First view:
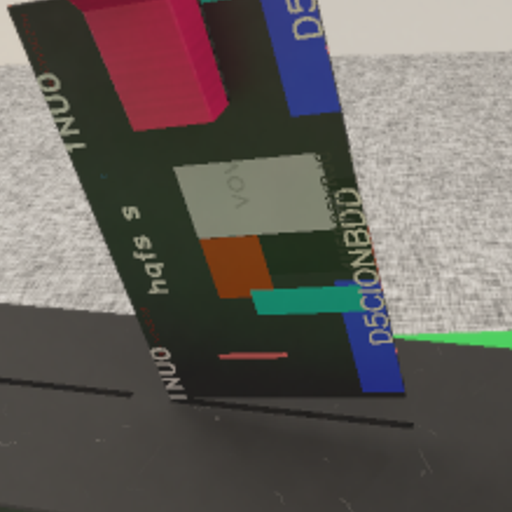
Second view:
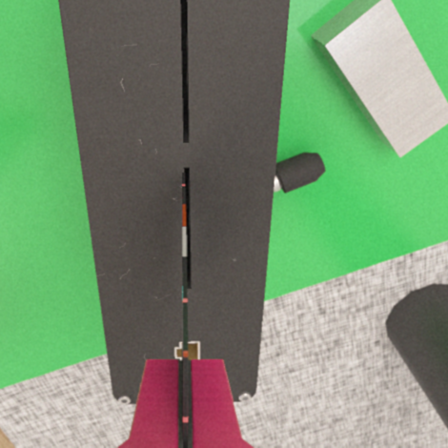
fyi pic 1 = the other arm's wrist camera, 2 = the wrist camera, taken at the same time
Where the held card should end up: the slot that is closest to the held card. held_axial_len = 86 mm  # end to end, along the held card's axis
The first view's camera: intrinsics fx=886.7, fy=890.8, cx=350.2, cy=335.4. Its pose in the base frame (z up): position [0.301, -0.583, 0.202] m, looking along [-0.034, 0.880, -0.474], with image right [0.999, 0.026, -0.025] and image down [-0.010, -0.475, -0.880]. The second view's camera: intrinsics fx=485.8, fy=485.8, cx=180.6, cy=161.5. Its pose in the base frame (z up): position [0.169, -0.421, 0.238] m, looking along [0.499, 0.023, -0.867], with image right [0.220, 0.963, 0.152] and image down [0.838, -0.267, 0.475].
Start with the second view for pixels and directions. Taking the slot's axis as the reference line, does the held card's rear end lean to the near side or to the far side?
near side
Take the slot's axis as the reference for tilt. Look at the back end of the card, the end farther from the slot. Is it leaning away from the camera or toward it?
Toward it
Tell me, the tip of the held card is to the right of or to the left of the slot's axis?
left
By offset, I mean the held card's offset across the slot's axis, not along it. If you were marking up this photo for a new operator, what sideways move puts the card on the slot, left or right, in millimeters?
Right, 1.7 mm
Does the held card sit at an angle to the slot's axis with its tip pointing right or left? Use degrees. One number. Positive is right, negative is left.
0
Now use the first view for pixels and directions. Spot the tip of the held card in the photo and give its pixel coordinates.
(283, 397)
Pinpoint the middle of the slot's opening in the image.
(288, 412)
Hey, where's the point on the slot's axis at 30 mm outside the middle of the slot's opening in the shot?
(273, 297)
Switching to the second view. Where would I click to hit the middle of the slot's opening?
(187, 232)
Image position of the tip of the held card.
(183, 242)
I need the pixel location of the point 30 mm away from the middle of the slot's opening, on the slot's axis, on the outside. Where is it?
(189, 290)
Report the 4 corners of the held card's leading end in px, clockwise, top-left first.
(182, 175), (184, 175), (184, 302), (182, 302)
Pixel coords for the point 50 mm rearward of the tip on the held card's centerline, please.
(184, 337)
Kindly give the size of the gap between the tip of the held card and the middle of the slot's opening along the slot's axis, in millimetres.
5.7 mm
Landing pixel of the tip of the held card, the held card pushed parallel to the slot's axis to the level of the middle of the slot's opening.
(183, 232)
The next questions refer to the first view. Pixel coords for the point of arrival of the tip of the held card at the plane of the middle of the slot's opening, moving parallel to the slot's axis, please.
(286, 417)
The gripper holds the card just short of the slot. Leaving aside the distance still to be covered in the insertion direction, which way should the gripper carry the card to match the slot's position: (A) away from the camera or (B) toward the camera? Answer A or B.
A
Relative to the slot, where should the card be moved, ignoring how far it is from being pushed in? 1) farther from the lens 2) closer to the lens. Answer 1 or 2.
1
